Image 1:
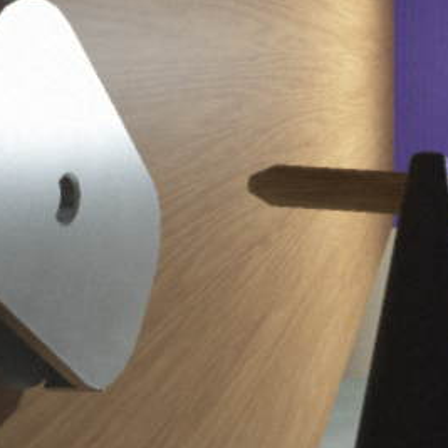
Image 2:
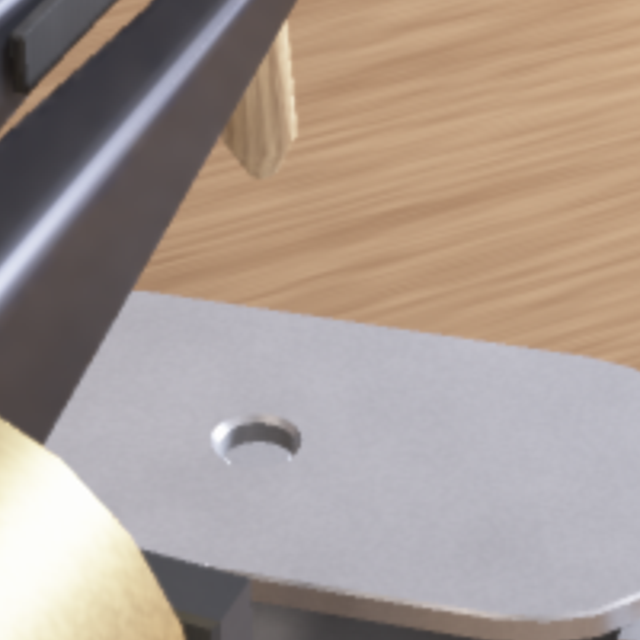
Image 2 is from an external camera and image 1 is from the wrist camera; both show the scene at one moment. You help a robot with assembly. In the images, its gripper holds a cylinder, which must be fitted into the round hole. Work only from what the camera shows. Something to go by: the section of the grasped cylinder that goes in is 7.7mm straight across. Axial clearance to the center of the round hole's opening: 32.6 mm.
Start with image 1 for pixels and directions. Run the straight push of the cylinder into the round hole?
Not yet. Tilt the cylinder's back end 4° toward the top of the picture and 4° away from the viewer, pivoting on its tip. Move the cylinder 2.8 mm toward the bottom of the picture and 2.1 mm toward the viewer. Then slide it straight in.
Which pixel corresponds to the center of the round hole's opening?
(67, 199)
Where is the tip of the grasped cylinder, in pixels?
(250, 183)
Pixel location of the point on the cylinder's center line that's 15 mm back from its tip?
(330, 188)
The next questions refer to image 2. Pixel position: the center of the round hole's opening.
(256, 440)
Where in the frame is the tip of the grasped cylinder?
(262, 169)
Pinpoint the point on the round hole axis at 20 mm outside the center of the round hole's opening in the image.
(252, 288)
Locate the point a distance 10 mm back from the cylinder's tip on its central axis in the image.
(254, 90)
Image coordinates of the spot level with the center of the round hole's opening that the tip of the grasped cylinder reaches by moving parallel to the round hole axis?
(269, 422)
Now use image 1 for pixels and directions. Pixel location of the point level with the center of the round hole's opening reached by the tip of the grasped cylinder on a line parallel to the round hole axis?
(74, 183)
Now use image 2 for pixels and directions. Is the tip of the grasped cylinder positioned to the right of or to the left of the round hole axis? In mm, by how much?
1.4 mm right
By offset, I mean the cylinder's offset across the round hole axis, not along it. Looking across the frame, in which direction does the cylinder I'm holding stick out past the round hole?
To the right.
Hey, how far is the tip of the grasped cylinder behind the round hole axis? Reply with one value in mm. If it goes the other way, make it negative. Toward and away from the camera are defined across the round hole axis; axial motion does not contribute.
3.2
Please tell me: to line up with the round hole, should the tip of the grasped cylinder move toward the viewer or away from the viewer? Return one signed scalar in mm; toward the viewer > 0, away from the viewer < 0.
3.2
